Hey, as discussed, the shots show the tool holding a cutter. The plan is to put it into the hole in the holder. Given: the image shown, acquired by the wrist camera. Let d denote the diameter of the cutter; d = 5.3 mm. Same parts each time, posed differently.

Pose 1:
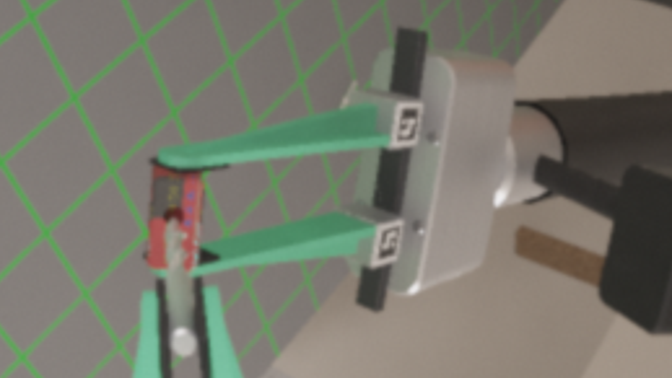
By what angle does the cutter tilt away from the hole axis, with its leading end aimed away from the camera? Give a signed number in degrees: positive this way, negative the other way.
0

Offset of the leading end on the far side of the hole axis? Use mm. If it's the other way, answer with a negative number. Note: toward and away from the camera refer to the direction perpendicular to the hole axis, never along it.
0.0

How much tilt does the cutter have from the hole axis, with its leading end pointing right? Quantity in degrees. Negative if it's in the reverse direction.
0
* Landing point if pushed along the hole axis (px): (174,216)

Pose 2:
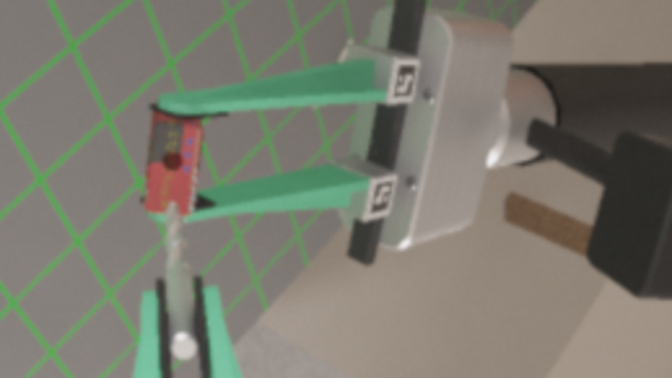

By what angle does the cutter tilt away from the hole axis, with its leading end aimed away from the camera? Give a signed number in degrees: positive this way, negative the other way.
-2

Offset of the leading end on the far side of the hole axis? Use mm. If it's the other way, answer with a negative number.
7.6

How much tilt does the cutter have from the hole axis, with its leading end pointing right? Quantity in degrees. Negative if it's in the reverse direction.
0
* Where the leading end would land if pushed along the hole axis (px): (172,188)

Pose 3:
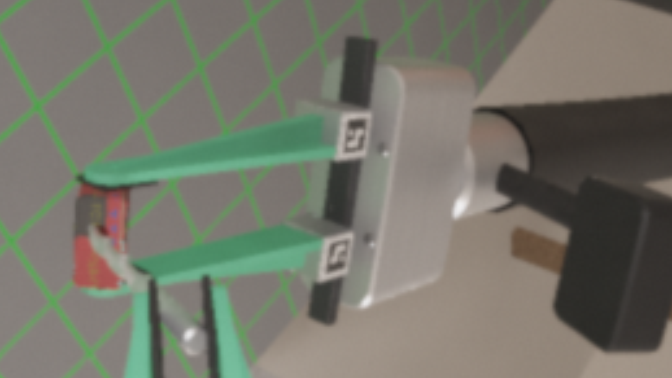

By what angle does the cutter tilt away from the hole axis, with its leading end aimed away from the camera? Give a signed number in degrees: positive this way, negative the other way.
5

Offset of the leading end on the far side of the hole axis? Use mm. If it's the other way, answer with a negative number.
-3.1

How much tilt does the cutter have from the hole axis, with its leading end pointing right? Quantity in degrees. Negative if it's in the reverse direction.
-20
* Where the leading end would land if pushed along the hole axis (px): (96,222)
